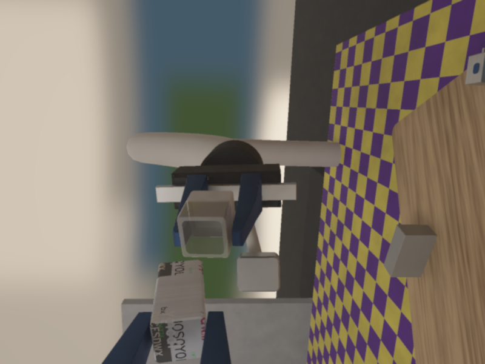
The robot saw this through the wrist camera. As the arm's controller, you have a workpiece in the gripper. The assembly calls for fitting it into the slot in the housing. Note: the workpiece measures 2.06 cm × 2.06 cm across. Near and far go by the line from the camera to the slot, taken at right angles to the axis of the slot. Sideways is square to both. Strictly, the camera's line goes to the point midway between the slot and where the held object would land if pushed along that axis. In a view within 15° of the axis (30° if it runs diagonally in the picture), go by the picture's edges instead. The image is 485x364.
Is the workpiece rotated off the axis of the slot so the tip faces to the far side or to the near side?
far side

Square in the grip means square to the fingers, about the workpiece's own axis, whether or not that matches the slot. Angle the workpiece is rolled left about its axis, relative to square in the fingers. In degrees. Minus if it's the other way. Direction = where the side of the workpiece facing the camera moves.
1

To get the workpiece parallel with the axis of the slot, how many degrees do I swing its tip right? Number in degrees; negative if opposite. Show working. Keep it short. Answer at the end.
Tip at (182, 278)
30 mm back along its center line: (180, 323)
If it were straight, that would be at (162, 328)
The difference has a component of 15.1 px right
At about 2.45 px/mm, that's 15.1 / 2.45 = 6.2 mm
Its tail end leans asin(6.2 / 30) = 12° that way, so its tip points left
Answer: 12

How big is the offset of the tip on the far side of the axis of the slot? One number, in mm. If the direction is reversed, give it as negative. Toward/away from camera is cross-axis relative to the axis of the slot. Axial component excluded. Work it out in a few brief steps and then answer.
Tip at (182, 278), slot at (203, 237)
Gap along the axis ≈ 28.5 mm
Pushed straight in, it lands at (195, 244)
Its miss has a component of 8.5 px to the far side
Scale that way ≈ 1.43 px/mm
Offset = 8.5 / 1.43 = 5.9 mm
Answer: 5.9

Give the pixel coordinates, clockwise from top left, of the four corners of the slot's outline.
(181, 220), (221, 221), (224, 254), (186, 253)

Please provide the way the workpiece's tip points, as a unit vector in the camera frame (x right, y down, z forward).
[-0.14, -0.35, 0.93]

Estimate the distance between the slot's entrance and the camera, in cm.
19.2 cm

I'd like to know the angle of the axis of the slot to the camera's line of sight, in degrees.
37
